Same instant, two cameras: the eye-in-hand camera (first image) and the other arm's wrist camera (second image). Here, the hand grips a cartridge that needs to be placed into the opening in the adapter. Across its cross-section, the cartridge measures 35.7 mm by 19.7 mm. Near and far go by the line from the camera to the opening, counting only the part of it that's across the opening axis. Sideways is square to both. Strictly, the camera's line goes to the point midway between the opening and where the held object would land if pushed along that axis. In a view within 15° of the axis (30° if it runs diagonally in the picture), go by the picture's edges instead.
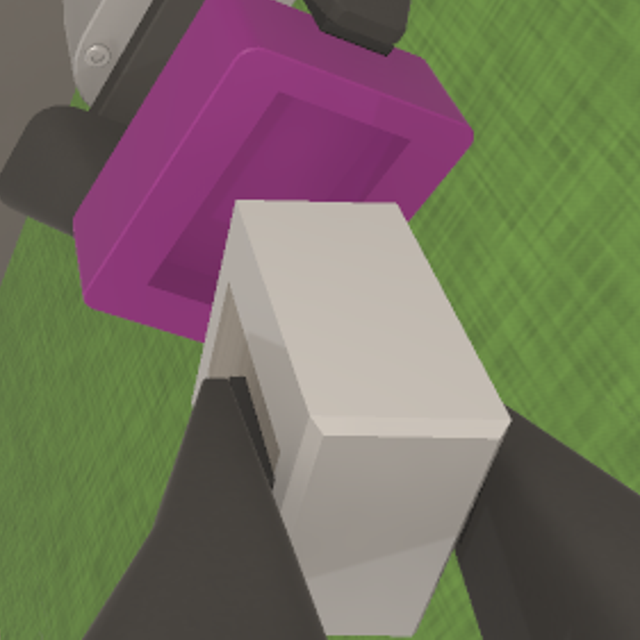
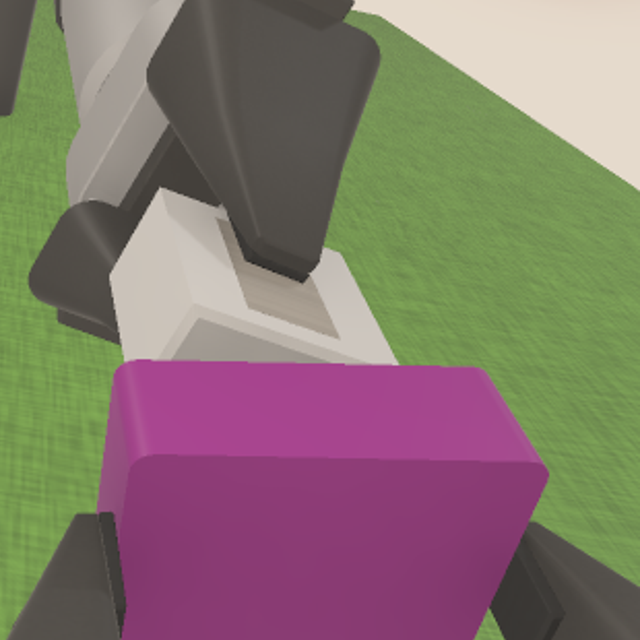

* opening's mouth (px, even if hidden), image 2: [269, 462]
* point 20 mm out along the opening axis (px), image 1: [311, 316]
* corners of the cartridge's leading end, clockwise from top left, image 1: [242, 201], [380, 205], [323, 391], [200, 389]
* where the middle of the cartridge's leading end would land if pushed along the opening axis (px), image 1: [259, 231]
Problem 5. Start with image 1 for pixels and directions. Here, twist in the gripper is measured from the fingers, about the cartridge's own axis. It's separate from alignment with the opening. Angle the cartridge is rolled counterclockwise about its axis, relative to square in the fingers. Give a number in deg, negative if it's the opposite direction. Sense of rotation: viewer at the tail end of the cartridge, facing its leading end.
-2
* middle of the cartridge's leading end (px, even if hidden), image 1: [285, 302]
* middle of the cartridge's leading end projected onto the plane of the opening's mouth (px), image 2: [292, 461]
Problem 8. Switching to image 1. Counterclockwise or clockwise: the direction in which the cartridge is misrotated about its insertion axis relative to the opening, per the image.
counterclockwise
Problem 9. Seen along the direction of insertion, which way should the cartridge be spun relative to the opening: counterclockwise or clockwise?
It should be spun clockwise.
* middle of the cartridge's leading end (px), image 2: [268, 393]
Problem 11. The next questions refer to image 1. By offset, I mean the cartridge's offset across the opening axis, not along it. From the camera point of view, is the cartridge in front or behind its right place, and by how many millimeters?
Behind, 2 mm
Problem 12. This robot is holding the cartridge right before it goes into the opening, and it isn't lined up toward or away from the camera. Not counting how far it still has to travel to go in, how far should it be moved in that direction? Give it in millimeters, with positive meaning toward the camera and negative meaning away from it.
+2 mm
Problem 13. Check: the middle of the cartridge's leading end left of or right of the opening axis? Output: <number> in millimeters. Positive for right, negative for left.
-2
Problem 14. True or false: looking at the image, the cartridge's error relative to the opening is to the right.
False
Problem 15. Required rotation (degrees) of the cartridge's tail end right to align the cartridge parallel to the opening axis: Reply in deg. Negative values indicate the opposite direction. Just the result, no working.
0
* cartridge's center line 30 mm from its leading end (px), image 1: [353, 494]
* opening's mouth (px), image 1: [273, 215]
